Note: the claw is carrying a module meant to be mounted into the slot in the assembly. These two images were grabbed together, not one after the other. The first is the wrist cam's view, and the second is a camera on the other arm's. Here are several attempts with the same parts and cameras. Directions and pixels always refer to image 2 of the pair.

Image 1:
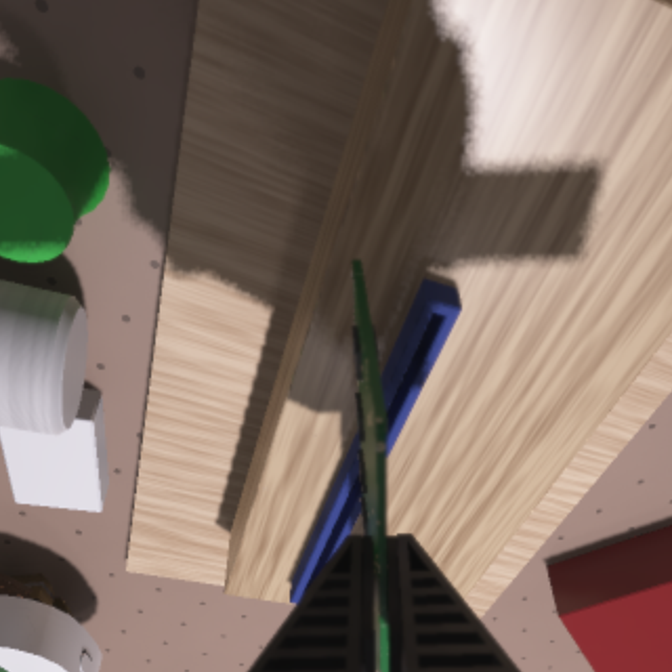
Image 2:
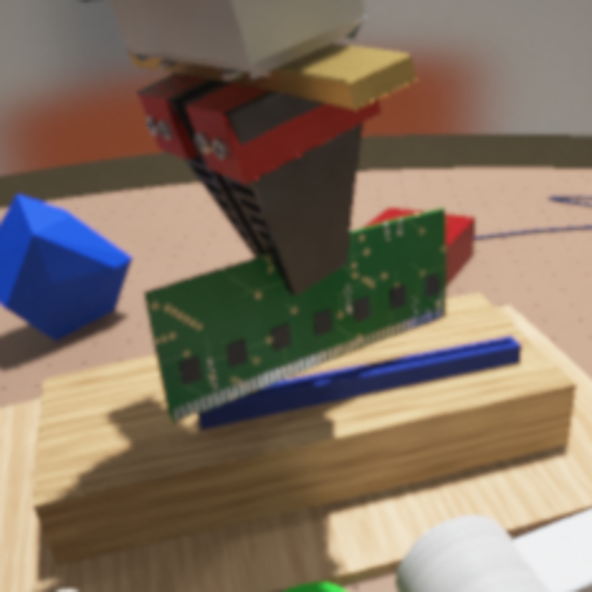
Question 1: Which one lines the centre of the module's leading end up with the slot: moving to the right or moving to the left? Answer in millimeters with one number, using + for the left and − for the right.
-12.5
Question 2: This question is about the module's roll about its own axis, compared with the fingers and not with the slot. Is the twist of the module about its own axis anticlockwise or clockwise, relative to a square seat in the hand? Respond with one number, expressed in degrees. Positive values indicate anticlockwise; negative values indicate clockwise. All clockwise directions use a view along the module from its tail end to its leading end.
0
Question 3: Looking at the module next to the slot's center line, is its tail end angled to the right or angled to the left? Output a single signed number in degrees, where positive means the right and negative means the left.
0
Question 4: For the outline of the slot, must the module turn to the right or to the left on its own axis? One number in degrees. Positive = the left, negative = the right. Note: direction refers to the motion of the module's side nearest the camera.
20

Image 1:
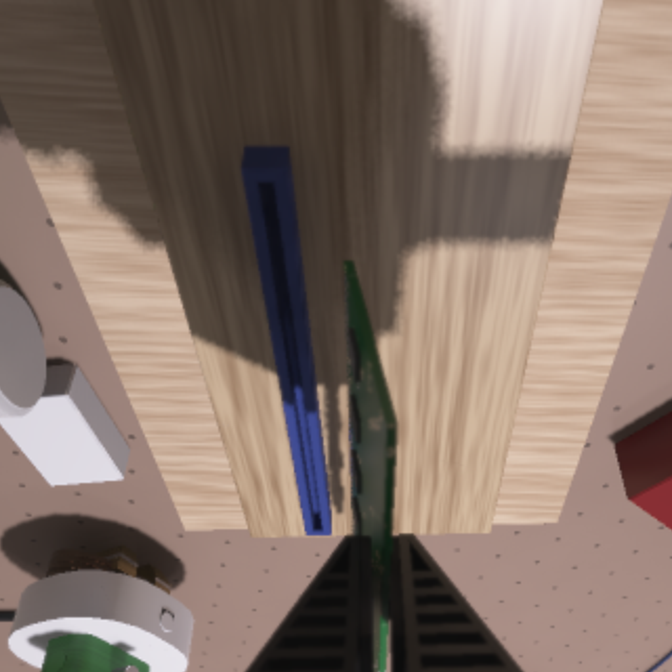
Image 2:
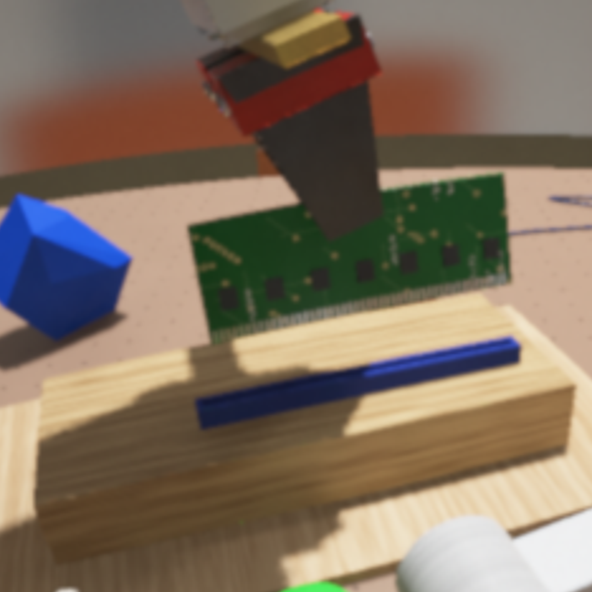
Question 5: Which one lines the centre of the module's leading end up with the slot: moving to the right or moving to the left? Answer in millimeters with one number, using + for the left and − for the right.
1.7
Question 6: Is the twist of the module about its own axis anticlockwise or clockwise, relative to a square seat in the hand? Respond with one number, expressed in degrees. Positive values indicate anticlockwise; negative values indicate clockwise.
-1
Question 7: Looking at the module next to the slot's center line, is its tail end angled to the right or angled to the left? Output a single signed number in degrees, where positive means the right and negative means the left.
-4
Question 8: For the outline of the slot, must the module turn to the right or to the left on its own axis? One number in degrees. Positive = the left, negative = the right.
-2

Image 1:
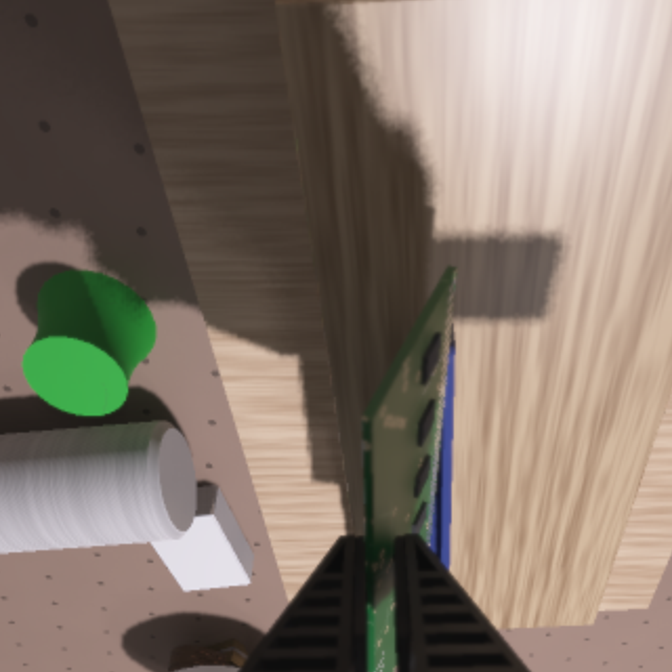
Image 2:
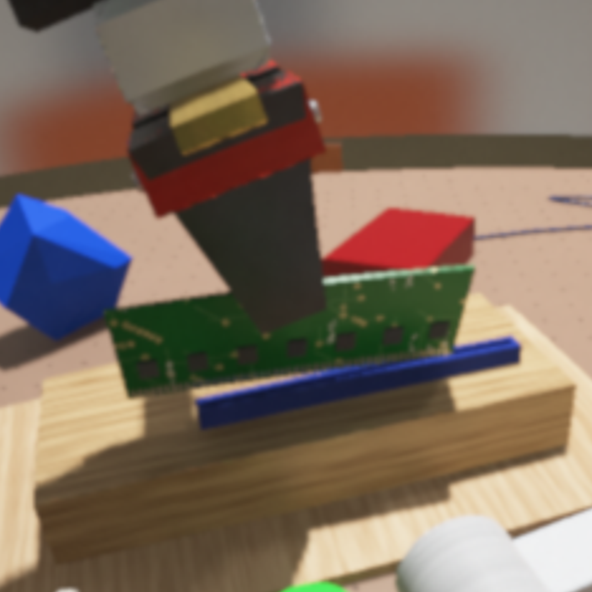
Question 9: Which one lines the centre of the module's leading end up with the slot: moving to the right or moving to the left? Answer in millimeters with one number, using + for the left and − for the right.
-21.4
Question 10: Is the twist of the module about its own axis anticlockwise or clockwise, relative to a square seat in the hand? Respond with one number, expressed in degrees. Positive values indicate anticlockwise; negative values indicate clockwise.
-1
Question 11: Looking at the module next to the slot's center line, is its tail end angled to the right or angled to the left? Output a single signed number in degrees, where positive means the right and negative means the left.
5
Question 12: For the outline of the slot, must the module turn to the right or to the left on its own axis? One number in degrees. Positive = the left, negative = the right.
-4

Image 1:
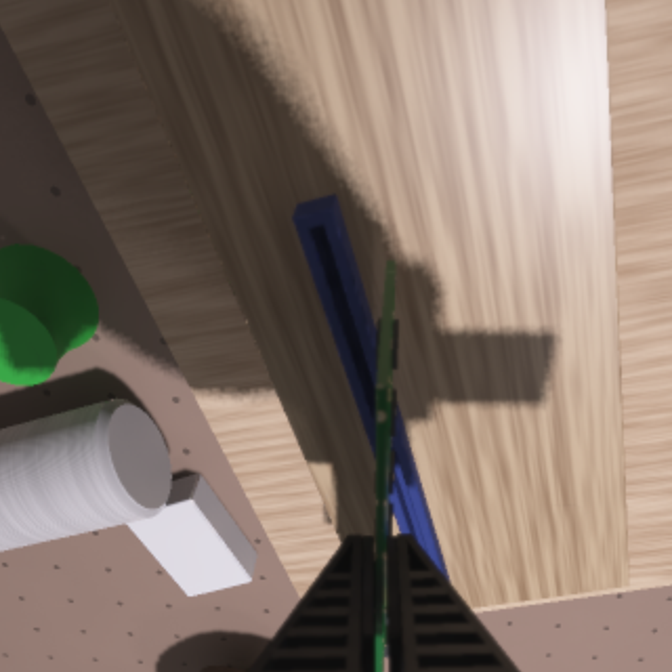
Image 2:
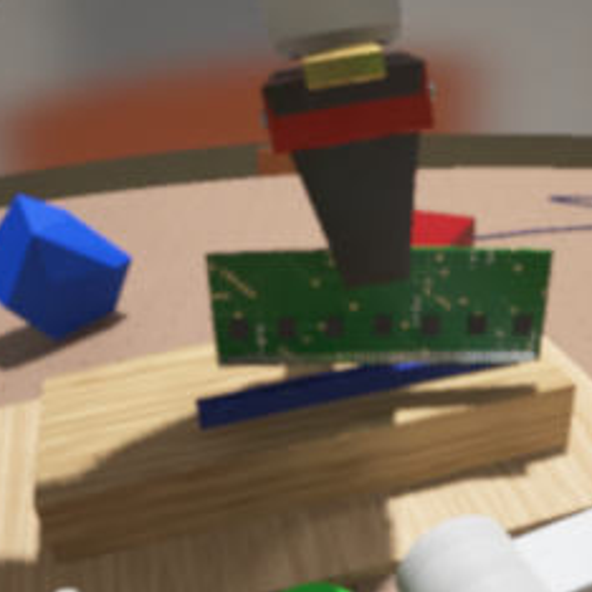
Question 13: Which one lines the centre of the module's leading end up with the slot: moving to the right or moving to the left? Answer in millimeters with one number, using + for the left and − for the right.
4.8
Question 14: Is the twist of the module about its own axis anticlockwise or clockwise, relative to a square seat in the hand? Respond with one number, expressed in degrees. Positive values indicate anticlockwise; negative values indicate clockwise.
-1
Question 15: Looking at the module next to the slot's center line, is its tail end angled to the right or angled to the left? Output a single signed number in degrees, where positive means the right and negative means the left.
2
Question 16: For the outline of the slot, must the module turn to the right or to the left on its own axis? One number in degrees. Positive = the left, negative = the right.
-16

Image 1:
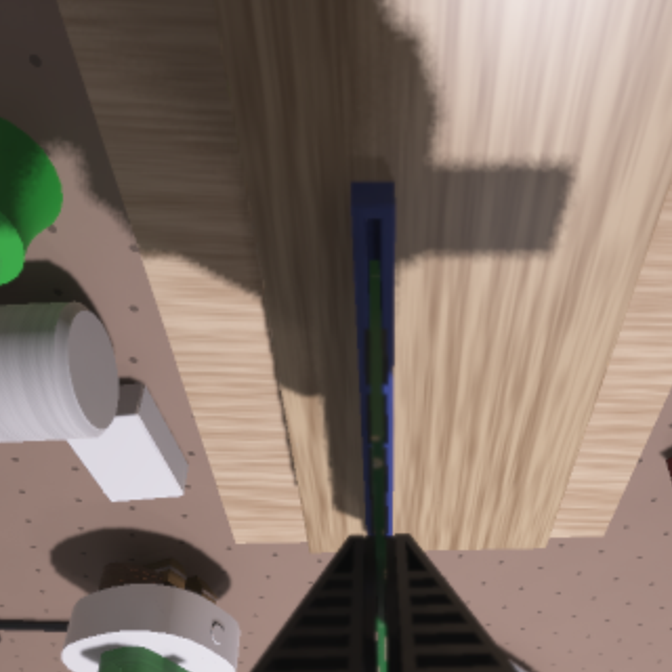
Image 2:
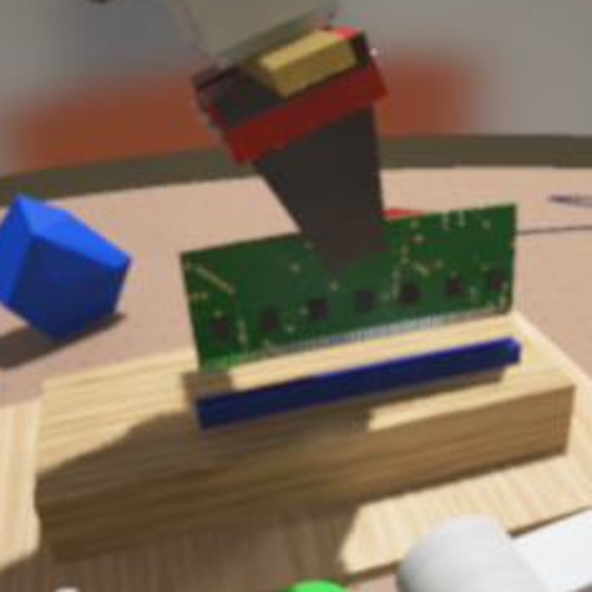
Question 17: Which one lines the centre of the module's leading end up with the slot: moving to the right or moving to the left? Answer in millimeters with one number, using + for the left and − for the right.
0.0
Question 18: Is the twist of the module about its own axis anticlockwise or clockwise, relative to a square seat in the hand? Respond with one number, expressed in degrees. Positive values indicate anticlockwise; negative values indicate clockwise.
0
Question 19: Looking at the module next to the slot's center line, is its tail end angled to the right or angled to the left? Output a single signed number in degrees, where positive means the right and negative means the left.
0
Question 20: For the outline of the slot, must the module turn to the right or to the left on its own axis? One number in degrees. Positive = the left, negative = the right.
0

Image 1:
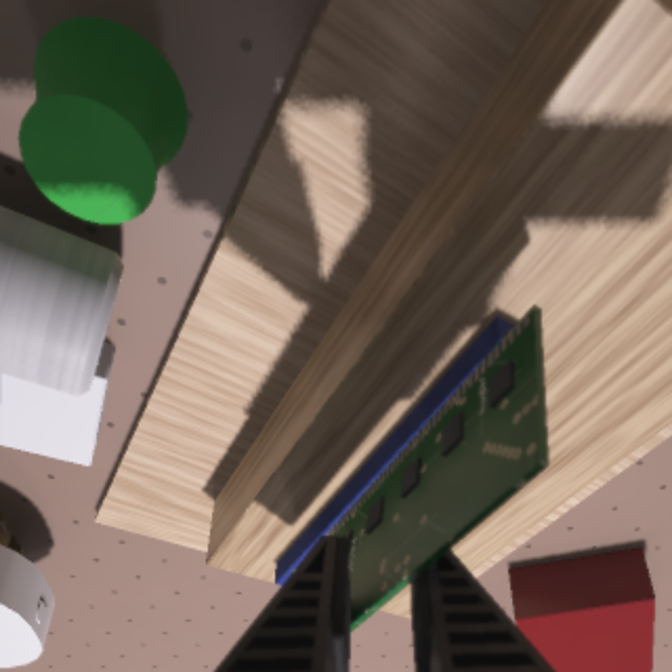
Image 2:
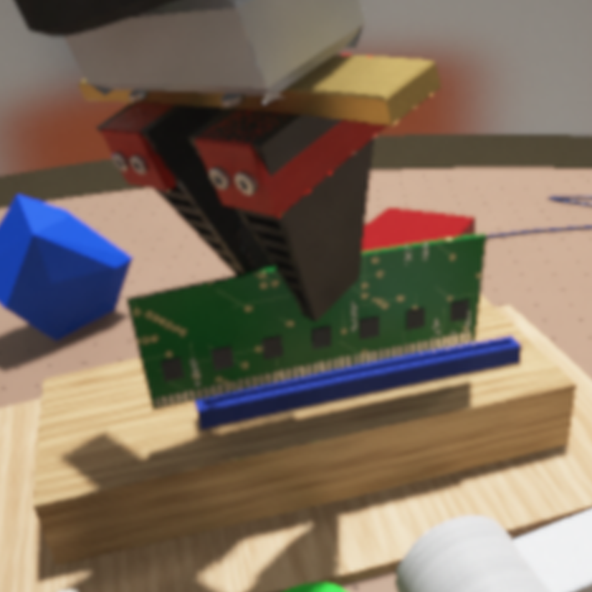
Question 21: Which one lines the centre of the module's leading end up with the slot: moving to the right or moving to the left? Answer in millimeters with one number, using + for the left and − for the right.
-13.3
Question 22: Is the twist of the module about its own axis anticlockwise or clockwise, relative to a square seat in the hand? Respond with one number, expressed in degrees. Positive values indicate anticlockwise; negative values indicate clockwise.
-31
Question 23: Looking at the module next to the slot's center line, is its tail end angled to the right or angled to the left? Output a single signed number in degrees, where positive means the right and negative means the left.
2
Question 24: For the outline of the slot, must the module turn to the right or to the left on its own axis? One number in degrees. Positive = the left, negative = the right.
1
